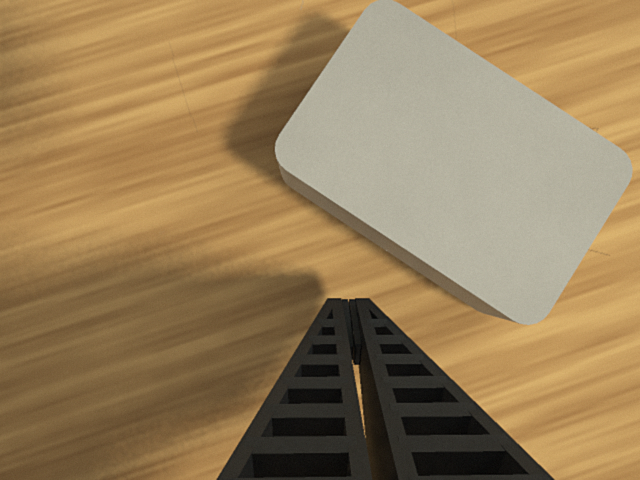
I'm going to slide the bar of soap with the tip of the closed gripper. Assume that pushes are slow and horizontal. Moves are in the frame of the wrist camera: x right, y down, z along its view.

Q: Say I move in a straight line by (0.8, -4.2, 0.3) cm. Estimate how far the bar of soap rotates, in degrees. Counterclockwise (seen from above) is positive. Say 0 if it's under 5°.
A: -27

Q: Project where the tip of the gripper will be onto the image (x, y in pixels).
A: (376, 144)

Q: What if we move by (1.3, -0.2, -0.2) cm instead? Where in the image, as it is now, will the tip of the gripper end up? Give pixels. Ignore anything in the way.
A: (400, 300)

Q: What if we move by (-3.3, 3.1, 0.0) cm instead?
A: (218, 430)

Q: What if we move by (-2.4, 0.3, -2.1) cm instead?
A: (236, 339)

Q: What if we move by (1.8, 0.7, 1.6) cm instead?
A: (404, 322)
